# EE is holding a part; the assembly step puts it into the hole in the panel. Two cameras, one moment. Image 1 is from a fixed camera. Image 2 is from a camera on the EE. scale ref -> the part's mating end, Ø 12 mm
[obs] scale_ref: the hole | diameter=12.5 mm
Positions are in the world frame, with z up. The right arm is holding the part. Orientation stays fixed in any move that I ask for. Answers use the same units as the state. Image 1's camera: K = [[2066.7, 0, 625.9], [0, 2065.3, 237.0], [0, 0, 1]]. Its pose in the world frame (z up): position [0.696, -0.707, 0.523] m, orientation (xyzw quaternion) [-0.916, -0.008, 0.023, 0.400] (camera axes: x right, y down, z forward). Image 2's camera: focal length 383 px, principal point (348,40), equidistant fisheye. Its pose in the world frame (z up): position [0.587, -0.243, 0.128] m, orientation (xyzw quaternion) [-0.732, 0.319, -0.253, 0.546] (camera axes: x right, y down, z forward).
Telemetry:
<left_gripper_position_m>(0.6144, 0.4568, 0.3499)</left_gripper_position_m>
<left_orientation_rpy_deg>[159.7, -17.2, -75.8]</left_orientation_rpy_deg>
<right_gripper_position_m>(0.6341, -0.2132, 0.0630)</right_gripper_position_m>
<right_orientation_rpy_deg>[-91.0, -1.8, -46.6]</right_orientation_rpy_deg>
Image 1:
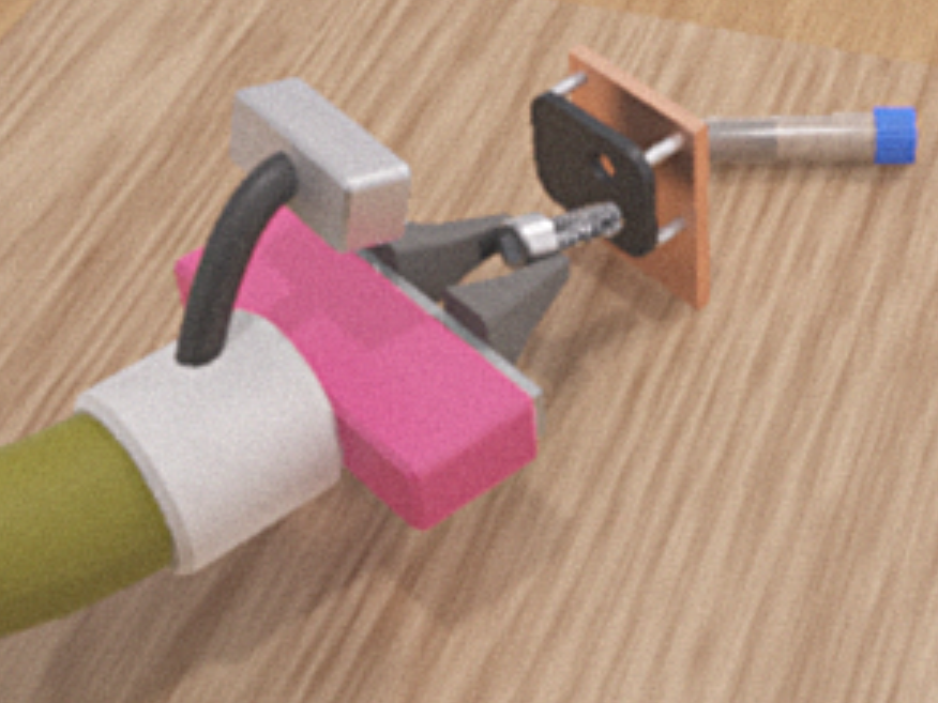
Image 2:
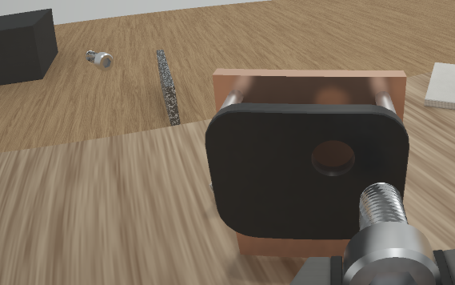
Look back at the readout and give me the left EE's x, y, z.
(0.6144, 0.4568, 0.3499)
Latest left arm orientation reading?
[159.7, -17.2, -75.8]
